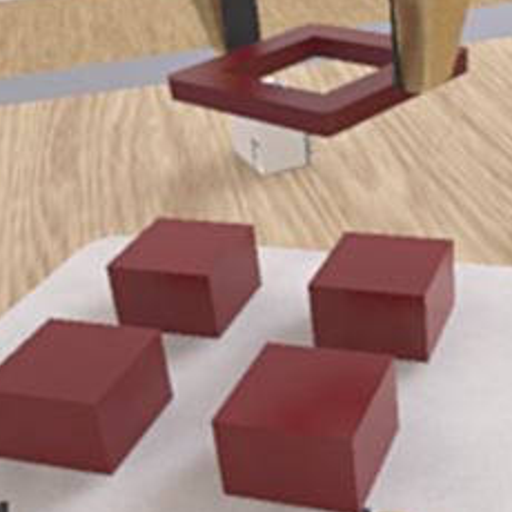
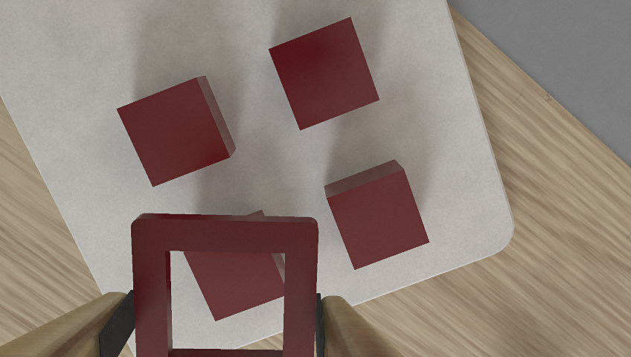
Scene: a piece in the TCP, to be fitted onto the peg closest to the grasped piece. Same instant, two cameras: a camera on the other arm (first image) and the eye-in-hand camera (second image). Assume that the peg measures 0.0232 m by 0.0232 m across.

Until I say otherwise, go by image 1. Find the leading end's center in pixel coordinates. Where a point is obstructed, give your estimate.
(320, 85)

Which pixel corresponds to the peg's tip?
(382, 261)

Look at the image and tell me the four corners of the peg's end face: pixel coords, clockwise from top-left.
(344, 231), (453, 239), (425, 295), (306, 284)

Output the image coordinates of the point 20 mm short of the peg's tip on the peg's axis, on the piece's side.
(376, 166)

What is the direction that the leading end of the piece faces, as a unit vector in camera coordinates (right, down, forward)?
[0.07, 0.87, 0.49]

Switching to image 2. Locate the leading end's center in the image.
(228, 298)

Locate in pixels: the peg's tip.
(236, 273)

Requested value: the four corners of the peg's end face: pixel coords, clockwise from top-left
(183, 252), (258, 223), (288, 294), (215, 321)

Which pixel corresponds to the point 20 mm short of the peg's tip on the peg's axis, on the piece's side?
(227, 304)

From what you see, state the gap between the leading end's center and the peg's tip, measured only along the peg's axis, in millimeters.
38.4

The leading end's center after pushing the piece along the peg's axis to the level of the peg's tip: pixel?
(244, 239)

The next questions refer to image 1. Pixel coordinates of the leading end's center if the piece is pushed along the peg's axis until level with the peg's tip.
(338, 279)

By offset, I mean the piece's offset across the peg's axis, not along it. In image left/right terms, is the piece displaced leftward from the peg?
Yes

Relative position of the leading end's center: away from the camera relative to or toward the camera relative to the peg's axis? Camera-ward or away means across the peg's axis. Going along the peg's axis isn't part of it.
Toward

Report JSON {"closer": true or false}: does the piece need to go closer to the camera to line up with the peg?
{"closer": false}

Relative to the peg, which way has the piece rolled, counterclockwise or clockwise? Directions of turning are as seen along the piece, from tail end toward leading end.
Clockwise

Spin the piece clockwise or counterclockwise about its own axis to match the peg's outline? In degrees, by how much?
23° counterclockwise
